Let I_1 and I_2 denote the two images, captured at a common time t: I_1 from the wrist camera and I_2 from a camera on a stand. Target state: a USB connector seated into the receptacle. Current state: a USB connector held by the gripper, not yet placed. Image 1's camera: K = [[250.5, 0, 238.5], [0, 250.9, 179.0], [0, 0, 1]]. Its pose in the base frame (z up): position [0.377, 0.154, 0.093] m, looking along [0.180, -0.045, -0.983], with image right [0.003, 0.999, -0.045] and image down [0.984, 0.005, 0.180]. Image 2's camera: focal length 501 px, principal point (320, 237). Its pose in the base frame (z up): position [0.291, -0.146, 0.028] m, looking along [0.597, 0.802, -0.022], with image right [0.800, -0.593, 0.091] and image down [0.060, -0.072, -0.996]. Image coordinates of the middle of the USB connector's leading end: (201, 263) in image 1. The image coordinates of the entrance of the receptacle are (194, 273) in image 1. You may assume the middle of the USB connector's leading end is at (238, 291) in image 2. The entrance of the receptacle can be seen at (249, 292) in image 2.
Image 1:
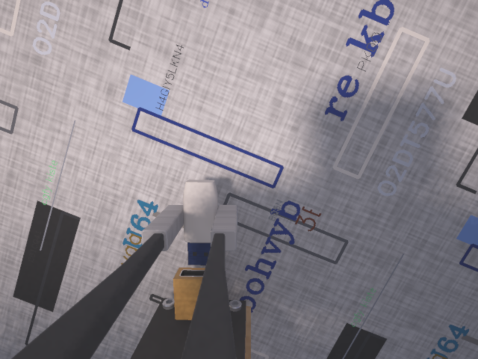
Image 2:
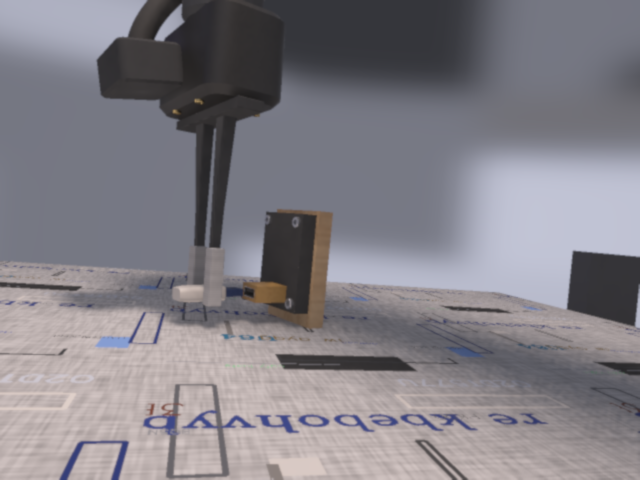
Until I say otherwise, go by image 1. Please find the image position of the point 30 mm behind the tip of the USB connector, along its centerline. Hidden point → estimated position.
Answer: (200, 201)
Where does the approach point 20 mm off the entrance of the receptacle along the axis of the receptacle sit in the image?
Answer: (192, 234)
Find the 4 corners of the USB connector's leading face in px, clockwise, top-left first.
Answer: (189, 260), (214, 261), (213, 265), (187, 265)
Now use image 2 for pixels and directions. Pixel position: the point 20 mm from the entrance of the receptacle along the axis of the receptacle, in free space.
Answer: (219, 292)
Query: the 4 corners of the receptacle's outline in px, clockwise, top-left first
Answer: (244, 286), (254, 289), (253, 298), (244, 294)
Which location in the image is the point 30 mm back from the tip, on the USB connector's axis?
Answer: (192, 293)
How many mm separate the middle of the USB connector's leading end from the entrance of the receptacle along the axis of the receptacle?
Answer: 5.3 mm
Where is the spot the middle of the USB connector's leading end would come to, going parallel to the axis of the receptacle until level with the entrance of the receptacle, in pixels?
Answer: (246, 291)
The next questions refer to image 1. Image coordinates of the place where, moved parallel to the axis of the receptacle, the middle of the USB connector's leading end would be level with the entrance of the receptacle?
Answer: (201, 273)
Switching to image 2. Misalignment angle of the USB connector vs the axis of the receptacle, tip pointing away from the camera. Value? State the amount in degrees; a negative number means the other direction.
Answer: -1
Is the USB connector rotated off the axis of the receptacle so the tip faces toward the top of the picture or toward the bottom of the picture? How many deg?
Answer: up, 2°
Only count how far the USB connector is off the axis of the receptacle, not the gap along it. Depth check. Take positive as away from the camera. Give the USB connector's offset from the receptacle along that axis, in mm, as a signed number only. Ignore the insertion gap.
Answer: +3.5
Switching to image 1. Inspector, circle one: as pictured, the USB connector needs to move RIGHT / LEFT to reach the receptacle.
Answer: Left
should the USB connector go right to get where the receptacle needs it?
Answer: no
